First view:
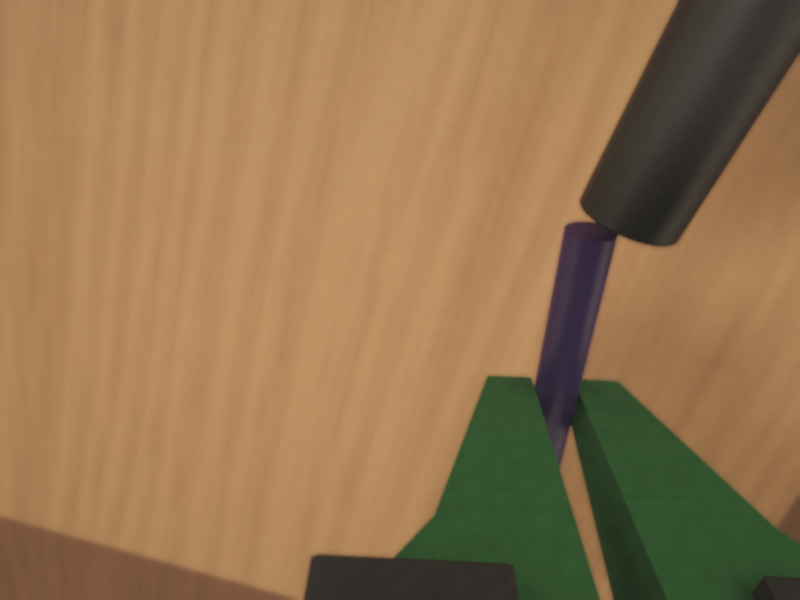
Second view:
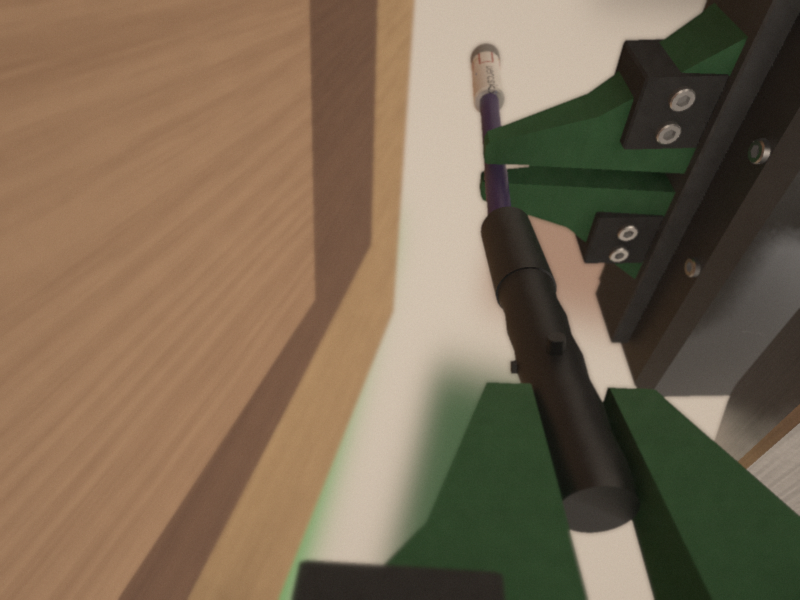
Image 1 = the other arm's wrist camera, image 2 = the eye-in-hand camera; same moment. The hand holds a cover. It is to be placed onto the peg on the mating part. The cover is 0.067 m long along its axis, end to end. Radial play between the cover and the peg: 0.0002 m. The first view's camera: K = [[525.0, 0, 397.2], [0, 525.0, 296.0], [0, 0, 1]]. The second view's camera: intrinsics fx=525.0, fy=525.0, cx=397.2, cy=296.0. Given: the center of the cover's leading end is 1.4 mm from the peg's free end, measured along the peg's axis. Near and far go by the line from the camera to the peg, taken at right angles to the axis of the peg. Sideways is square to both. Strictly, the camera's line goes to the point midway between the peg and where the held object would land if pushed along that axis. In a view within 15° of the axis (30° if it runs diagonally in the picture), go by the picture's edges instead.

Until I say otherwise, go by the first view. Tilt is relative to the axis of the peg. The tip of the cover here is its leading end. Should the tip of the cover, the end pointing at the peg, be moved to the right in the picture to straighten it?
Yes
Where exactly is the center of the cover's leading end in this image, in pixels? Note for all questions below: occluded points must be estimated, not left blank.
(626, 221)
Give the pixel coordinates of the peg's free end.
(590, 231)
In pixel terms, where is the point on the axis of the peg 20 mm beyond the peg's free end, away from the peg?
(635, 27)
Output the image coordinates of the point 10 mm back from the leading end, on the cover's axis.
(677, 131)
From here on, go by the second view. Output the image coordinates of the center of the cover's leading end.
(505, 228)
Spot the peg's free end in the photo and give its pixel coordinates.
(501, 235)
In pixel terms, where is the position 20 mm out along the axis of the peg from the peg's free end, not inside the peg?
(508, 305)
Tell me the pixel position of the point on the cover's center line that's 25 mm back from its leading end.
(527, 296)
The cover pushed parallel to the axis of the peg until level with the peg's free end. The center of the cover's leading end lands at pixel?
(504, 224)
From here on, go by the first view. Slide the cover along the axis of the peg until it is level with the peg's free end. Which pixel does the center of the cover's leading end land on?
(623, 233)
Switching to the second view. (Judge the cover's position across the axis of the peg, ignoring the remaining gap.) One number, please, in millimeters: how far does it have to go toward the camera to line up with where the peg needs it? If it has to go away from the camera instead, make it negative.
-3 mm
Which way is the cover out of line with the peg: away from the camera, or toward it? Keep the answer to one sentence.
It is out of line toward the camera.
